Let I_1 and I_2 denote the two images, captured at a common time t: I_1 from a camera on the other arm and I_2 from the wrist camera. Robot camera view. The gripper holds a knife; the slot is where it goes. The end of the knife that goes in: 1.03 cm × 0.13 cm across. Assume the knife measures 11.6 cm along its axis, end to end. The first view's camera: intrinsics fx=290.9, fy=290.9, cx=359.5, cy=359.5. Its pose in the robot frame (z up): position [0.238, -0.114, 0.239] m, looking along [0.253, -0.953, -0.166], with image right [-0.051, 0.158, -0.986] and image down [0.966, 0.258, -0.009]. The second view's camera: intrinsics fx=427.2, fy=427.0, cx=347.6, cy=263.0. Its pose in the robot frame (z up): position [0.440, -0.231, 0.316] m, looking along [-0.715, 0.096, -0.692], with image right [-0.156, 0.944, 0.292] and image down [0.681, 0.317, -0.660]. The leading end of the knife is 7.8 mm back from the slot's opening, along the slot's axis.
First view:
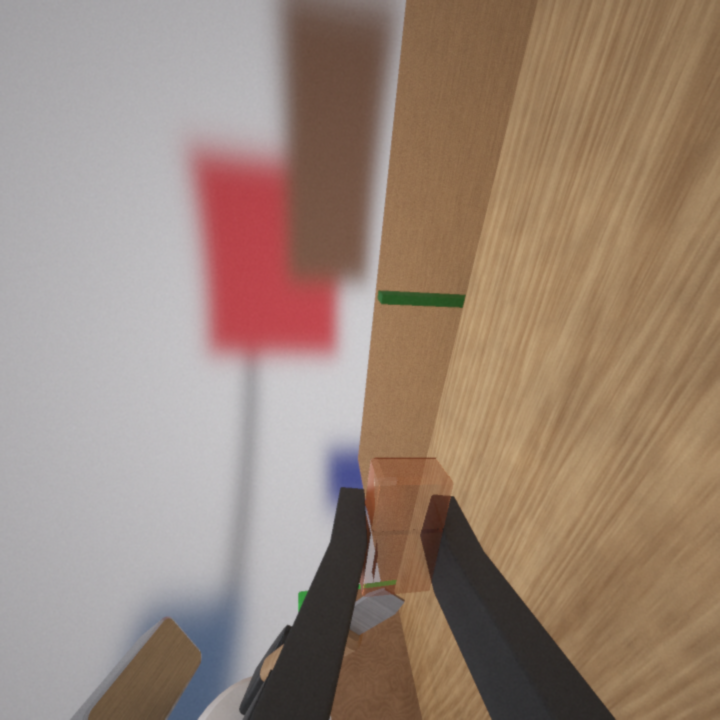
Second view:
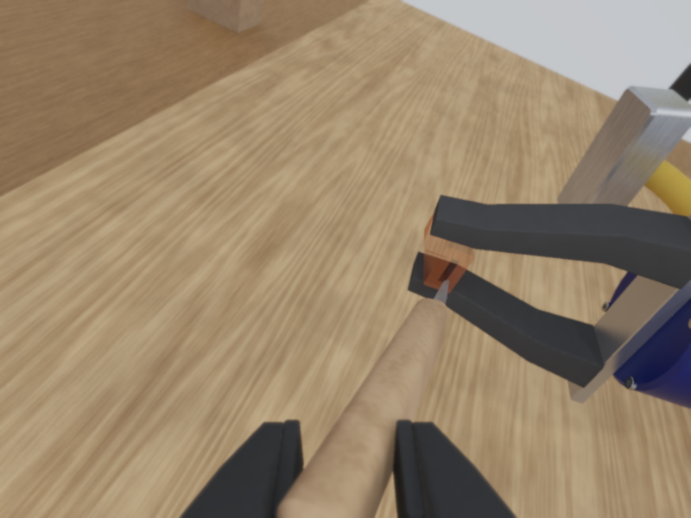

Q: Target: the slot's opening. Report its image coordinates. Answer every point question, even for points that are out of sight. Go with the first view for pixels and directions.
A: x=391, y=574
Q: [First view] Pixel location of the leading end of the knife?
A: x=394, y=594
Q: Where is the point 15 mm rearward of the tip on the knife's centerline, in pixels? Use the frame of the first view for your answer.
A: x=371, y=610
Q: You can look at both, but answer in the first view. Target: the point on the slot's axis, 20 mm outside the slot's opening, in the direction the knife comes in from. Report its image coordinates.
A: x=383, y=624
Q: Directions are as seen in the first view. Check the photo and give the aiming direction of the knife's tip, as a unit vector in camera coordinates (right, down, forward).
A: [0.47, -0.74, -0.49]
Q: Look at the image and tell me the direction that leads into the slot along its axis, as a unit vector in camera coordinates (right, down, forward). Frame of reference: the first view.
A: [0.11, -0.96, -0.24]
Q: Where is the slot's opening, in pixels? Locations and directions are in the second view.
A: x=448, y=271
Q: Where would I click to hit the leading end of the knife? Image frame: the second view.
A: x=447, y=289
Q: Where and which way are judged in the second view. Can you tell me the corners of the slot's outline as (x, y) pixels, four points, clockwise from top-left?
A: x=452, y=258, x=459, y=261, x=444, y=283, x=437, y=280
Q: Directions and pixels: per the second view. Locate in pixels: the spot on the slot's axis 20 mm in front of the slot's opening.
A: x=450, y=309
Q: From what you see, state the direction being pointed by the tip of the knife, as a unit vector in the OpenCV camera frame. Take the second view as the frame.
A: [0.36, -0.23, 0.91]
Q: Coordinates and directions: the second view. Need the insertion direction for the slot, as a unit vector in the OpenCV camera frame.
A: [0.14, -0.64, 0.76]
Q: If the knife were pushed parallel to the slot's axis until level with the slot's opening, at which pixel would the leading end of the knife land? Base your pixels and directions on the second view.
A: x=446, y=275
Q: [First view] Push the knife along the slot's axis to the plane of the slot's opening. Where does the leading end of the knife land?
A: x=398, y=575
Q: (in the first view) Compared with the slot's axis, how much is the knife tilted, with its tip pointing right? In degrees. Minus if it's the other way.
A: +26
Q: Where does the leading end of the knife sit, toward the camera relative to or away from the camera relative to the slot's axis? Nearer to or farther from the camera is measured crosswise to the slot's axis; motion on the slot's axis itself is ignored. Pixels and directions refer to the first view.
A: away
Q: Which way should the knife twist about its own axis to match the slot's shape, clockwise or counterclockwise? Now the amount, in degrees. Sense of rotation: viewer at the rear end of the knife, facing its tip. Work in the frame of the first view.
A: clockwise, 21 degrees
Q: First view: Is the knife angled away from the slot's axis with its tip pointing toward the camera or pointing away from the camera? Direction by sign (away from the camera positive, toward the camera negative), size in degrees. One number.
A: -12
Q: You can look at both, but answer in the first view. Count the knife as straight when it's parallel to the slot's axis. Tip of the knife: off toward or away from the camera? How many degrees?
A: Toward, 12°
